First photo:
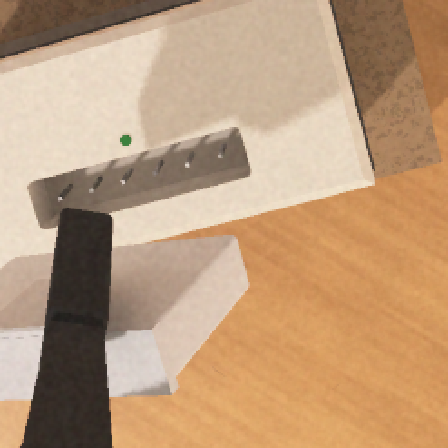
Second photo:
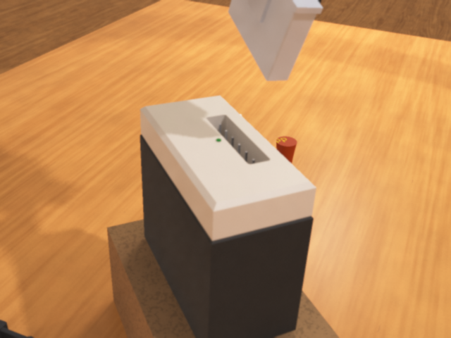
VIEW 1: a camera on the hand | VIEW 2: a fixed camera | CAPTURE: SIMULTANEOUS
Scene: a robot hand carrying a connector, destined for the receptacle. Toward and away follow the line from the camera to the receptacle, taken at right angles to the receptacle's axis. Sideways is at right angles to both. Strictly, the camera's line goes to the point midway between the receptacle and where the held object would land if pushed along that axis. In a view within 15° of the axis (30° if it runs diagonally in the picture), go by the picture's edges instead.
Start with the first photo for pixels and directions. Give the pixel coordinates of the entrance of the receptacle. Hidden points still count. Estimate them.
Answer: (137, 179)

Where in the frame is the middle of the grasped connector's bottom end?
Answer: (126, 271)

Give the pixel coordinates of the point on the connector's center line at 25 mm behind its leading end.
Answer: (42, 352)

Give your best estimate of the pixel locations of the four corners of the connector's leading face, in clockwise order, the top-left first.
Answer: (12, 256), (236, 233), (251, 287), (28, 305)

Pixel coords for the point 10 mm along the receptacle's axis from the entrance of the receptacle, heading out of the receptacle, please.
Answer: (129, 192)

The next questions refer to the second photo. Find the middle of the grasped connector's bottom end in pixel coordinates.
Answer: (256, 44)

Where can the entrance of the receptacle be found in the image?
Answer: (236, 137)

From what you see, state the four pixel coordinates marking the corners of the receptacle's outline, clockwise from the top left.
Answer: (205, 117), (225, 114), (271, 160), (248, 164)

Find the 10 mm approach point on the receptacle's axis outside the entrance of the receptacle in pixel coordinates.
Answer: (237, 113)

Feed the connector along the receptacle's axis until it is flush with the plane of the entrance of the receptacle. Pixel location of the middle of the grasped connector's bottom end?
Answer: (249, 133)

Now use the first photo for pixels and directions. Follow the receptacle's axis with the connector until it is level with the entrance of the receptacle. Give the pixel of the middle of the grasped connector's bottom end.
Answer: (155, 212)

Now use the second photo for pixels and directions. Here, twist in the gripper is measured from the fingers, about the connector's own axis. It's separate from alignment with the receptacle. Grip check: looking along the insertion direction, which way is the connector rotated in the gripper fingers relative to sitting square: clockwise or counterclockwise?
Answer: Counterclockwise

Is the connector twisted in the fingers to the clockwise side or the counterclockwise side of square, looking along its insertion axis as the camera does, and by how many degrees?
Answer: the counterclockwise side, 29 degrees

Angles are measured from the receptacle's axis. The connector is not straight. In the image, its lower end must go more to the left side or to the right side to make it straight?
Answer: right

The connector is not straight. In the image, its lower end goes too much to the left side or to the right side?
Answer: left

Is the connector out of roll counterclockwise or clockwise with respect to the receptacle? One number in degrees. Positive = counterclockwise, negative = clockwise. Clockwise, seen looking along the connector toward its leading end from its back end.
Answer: -2

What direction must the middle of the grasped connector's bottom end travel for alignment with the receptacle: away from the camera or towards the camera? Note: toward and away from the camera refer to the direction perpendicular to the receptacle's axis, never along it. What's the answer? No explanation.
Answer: towards

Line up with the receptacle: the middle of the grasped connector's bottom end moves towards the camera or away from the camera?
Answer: towards

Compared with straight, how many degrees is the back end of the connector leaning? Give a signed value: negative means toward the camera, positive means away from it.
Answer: -16°

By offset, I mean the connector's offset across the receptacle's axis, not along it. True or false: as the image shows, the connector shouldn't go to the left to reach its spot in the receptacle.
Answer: False

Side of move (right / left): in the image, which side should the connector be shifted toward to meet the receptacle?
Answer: Left

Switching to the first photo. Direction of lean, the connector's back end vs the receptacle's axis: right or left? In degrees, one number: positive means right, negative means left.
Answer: -11
